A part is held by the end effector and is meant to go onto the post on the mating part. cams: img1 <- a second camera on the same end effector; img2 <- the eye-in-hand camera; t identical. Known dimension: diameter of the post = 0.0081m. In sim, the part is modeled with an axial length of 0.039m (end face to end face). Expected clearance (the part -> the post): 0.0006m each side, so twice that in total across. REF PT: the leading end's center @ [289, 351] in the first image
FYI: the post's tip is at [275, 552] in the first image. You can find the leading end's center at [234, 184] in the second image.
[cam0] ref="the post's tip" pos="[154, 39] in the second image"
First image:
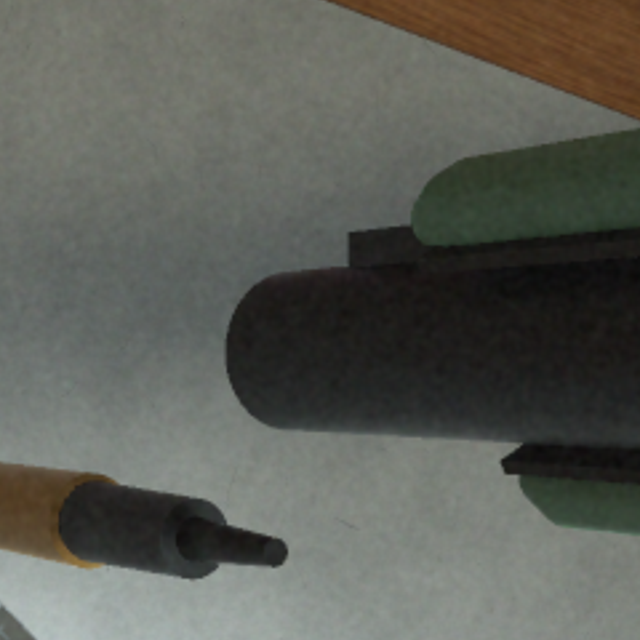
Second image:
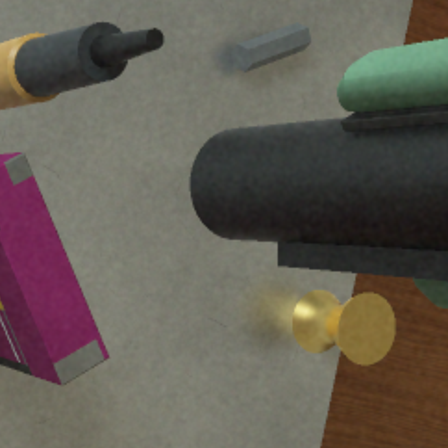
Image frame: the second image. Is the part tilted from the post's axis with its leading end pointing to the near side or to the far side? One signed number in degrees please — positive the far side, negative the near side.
0

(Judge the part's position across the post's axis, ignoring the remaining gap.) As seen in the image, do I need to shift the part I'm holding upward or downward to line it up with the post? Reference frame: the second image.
upward

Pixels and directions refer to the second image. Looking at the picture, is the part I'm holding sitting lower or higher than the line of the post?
lower

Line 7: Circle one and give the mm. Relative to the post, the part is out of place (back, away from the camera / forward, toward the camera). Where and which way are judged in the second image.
Back, away from the camera, 3.0 mm

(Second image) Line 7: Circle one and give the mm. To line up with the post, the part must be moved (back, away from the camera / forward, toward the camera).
Forward, toward the camera, 3.0 mm
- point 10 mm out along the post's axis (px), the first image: [367, 568]
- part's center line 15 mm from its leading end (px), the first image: [448, 348]
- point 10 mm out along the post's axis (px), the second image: [213, 24]
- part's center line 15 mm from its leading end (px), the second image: [343, 182]
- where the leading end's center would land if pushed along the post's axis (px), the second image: [191, 185]
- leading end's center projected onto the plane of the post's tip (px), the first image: [225, 352]
